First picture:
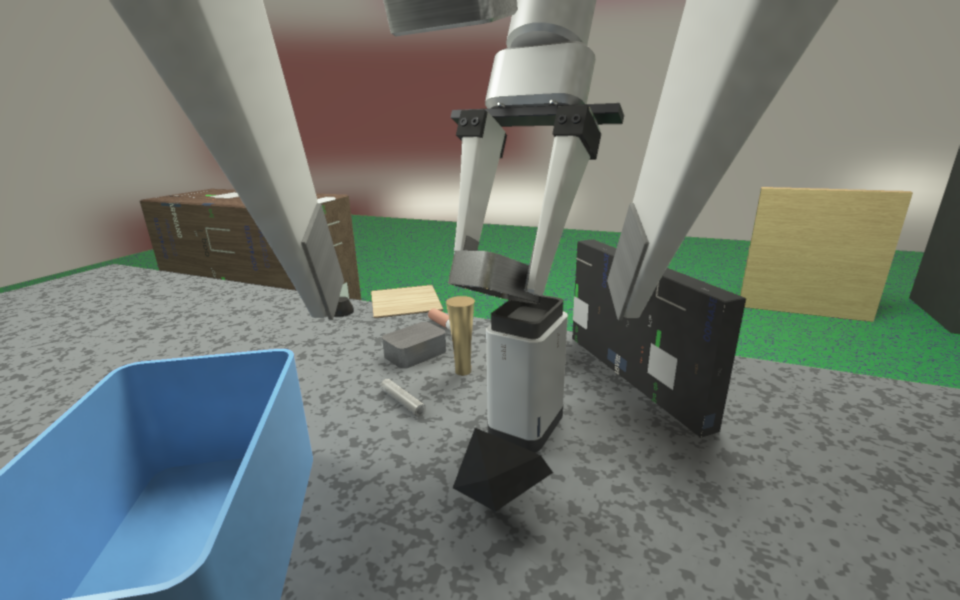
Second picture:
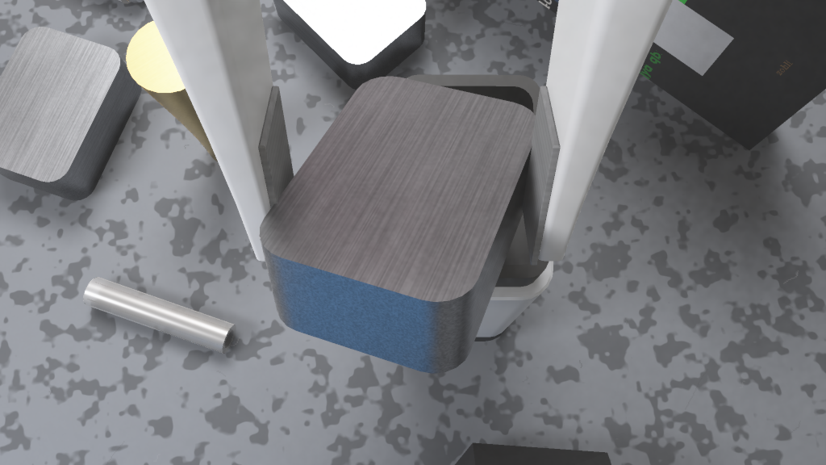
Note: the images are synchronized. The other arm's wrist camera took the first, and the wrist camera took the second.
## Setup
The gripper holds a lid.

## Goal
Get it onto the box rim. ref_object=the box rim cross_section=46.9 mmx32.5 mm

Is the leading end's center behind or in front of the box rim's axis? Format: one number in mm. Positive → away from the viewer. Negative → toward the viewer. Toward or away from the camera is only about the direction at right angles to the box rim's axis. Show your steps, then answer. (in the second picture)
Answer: The second picture: leading end at (410, 247), box rim at (470, 172)
The first picture: leading end at (494, 293), box rim at (528, 306)
Let g be the gap along the axis, d the offset away from the second picture's camera, and s the offset to the right in the second picture
s ≈ -10.0 mm
In the second picture it looks -16.8 mm out along the axis: 0.35 g + 0.93 d + 0.09 s = -16.8
In the first picture it looks 7.2 mm out along the axis: 0.93 g + 0.32 d - 0.2 s = 7.2
Solving: g = 13.2 mm, d = -22.1 mm
Answer: -22.1
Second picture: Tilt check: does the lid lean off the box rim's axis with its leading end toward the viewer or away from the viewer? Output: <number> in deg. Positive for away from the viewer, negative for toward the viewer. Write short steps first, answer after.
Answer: Leading end at (410, 247)
10 mm back along its center line: (409, 211)
If it were straight, that would be at (410, 234)
The difference has a component of 24.3 px away from the viewer
At about 5.32 px/mm, that's 24.3 / 5.32 = 4.6 mm
Its tail end leans asin(4.6 / 10) = 27° that way, so its leading end points toward the viewer
Answer: -27
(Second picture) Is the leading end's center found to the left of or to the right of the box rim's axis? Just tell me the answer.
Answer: left
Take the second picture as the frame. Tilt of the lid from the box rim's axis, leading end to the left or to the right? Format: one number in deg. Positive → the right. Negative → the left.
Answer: 4
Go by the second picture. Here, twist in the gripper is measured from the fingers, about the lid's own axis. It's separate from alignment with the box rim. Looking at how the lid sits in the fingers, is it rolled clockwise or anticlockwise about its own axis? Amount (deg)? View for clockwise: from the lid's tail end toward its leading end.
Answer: 21° clockwise
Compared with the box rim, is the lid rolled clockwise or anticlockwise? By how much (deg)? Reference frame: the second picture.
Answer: 21° clockwise
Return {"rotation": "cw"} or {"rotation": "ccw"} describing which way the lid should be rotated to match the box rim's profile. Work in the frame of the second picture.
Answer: {"rotation": "ccw"}
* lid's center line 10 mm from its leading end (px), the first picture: (497, 277)
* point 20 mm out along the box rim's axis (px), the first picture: (528, 276)
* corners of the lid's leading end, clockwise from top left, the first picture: (443, 282), (483, 287), (544, 304), (502, 299)
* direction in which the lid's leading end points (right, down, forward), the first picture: [-0.21, 0.98, -0.06]
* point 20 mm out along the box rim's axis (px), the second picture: (479, 136)
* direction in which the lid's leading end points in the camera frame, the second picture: [0.00, 0.68, 0.73]
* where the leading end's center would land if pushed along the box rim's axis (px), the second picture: (409, 262)
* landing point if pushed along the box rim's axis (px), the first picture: (494, 314)
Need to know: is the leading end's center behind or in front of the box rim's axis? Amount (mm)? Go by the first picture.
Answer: 12.3 mm in front
